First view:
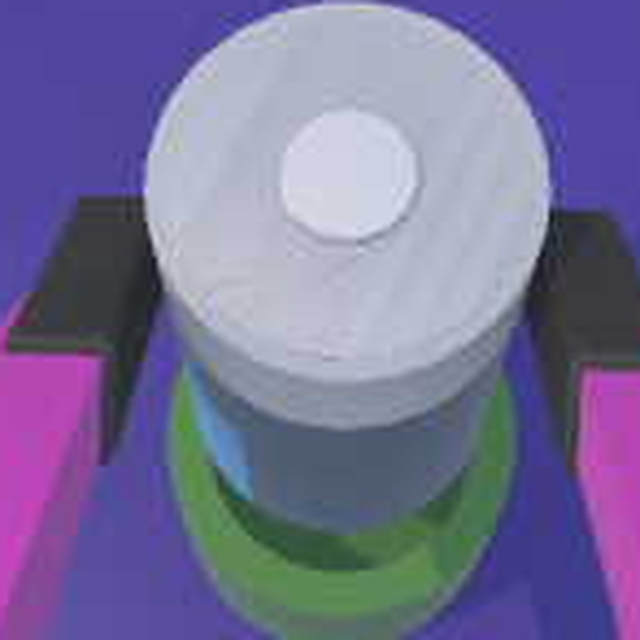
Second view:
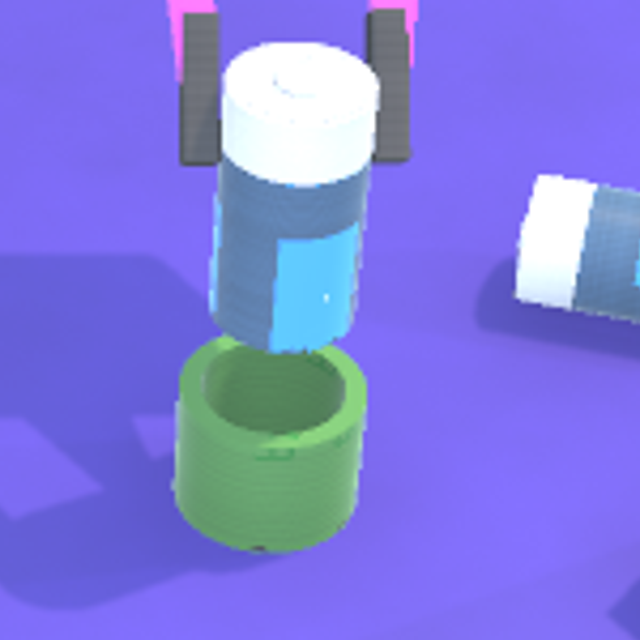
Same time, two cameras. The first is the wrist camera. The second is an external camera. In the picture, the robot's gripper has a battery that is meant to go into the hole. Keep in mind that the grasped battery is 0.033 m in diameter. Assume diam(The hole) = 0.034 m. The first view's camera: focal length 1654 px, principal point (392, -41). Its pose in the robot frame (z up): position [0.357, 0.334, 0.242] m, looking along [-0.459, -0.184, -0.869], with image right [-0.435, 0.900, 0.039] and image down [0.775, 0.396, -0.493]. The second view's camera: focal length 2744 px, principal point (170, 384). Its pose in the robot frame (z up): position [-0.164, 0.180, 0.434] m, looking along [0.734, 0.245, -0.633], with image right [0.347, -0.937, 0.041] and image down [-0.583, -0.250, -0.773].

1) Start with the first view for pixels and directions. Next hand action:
It's lined up and straight, so guide it straight in.

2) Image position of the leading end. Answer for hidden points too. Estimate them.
(340, 381)

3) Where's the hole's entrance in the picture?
(342, 429)

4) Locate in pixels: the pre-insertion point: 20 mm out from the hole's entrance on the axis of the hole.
(344, 386)

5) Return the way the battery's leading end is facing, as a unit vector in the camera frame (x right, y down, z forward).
[-0.04, 0.49, 0.87]

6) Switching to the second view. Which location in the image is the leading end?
(281, 309)

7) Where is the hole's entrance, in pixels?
(273, 386)

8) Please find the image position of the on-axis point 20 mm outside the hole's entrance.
(279, 318)

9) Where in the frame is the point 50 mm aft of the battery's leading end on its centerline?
(297, 125)

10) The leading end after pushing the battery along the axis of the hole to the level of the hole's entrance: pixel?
(275, 386)

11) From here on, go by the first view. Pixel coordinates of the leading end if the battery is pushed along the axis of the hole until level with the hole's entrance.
(338, 430)
